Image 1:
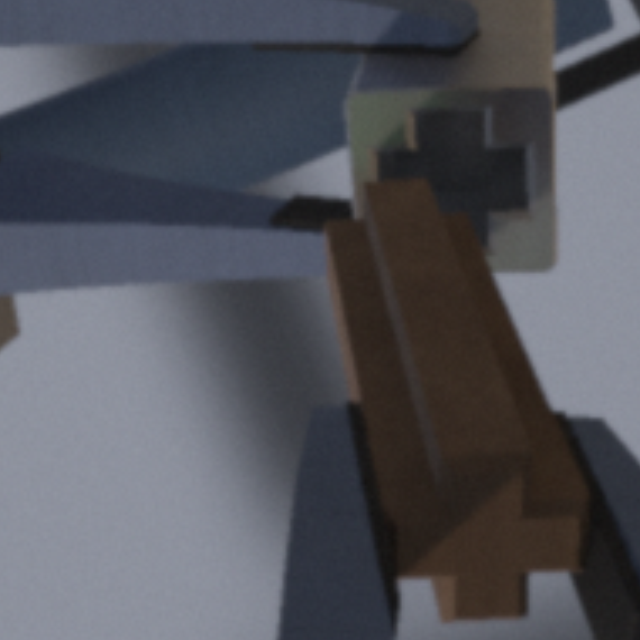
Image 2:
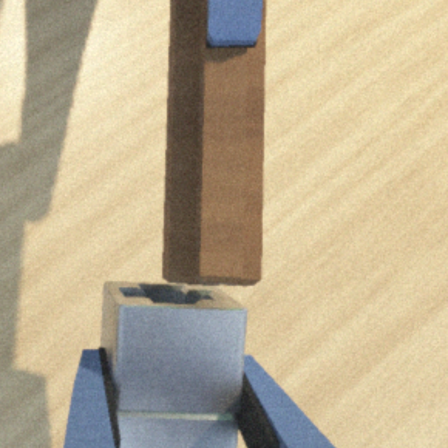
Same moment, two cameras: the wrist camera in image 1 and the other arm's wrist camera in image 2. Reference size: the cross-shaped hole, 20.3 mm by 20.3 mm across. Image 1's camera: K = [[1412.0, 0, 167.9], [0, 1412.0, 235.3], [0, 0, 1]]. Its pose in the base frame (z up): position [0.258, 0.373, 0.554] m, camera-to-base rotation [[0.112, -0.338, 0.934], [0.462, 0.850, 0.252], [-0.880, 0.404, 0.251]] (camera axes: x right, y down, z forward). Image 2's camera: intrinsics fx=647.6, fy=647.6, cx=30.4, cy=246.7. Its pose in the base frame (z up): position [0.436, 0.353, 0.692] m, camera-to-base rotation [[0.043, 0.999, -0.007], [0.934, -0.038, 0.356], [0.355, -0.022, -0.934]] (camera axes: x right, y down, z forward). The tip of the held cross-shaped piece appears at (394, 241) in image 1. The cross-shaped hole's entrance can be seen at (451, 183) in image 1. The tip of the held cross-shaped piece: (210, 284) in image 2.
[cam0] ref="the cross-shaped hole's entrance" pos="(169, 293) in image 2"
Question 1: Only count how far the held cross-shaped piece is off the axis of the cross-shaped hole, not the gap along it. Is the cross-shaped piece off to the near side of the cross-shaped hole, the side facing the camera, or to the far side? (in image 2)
near
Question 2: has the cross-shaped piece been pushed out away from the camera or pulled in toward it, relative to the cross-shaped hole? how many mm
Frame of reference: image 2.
pulled in toward the camera, 6 mm
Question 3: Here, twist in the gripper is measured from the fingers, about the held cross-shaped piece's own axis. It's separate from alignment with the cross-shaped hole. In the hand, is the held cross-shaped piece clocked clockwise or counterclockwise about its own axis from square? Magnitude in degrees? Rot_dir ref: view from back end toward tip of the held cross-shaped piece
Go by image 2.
7 degrees counterclockwise
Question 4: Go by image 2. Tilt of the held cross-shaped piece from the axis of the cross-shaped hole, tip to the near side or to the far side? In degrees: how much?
12 degrees to the near side
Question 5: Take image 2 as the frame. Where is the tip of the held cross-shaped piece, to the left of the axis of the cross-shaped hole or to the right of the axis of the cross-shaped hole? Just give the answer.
Right
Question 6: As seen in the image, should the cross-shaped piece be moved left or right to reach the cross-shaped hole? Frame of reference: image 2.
Left
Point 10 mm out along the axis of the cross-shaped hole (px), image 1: (446, 212)
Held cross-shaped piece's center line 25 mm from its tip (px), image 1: (420, 326)
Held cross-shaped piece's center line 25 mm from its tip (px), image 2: (212, 169)
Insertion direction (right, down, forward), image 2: [-0.03, 0.99, 0.13]
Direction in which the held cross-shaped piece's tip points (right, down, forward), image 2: [-0.05, 0.99, -0.09]
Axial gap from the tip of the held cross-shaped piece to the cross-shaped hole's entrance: 4 mm
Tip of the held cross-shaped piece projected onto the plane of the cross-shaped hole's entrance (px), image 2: (208, 301)
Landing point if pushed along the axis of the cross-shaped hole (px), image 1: (397, 229)
